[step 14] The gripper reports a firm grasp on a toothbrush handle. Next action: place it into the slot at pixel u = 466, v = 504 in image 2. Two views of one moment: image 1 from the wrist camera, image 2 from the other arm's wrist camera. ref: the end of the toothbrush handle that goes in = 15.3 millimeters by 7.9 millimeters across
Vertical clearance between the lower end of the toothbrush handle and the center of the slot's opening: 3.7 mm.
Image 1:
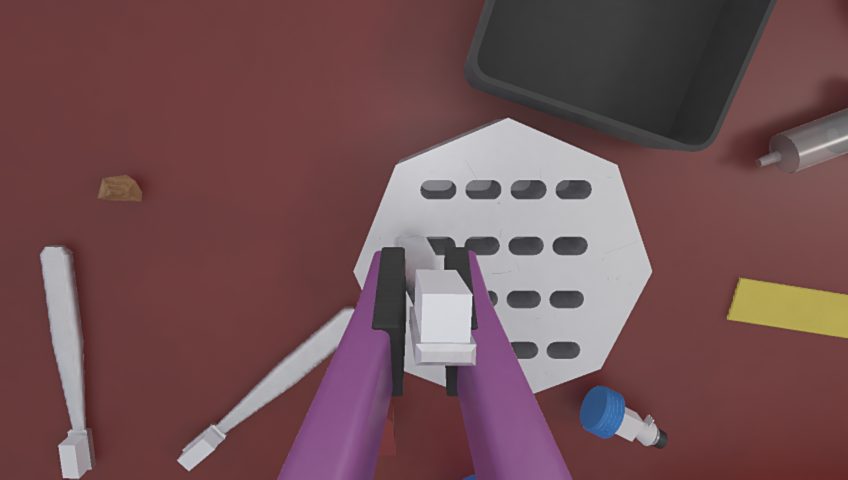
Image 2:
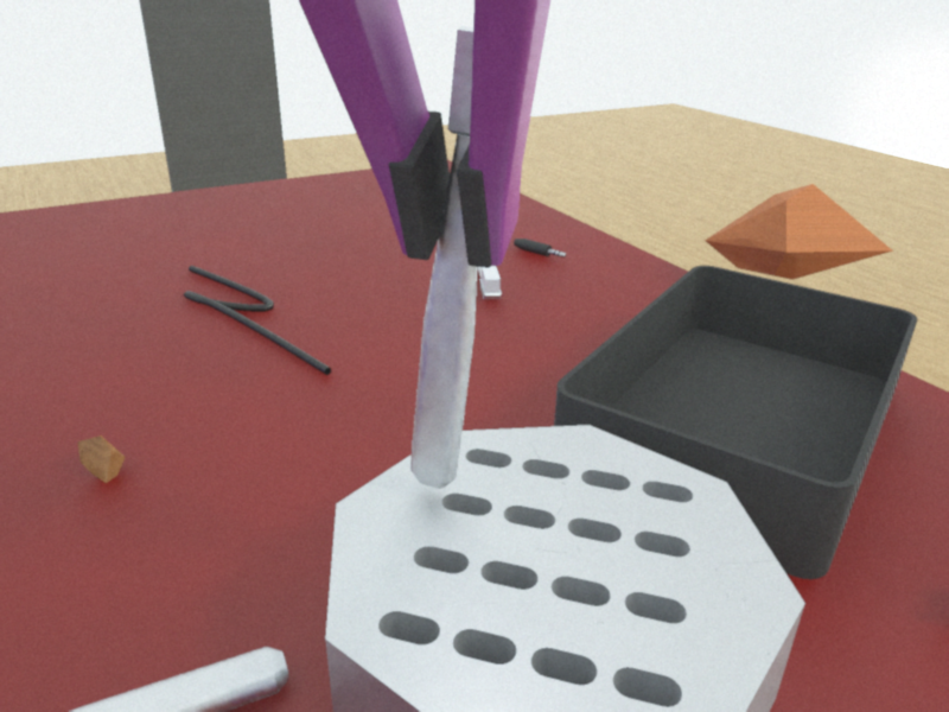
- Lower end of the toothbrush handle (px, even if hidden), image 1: (410, 242)
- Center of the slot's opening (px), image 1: (438, 245)
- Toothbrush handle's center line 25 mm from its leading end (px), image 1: (413, 251)
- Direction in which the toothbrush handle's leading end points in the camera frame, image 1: [-0.08, -0.14, 0.99]
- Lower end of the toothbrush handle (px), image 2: (432, 482)
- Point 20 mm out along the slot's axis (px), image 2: (467, 452)
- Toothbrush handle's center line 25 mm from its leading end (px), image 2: (439, 414)
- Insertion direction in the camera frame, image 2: [-0.02, 0.88, 0.47]
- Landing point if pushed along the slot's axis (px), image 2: (432, 491)
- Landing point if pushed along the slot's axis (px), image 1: (410, 240)
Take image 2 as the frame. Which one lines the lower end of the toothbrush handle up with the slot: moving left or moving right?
Right
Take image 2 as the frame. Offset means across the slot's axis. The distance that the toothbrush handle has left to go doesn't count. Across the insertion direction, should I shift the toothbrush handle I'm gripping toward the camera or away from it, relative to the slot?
I should shift it toward the camera.
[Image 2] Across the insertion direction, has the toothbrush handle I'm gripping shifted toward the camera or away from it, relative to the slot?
It has shifted away from the camera.
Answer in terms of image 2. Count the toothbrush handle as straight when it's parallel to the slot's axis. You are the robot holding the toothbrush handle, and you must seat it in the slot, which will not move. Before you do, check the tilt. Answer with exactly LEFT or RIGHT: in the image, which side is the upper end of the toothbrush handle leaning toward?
RIGHT
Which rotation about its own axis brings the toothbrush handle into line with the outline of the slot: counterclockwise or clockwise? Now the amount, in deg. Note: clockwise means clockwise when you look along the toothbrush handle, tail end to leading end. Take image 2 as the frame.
2° counterclockwise
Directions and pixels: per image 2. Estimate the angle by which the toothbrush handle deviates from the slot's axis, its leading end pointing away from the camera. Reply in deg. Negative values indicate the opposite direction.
-3
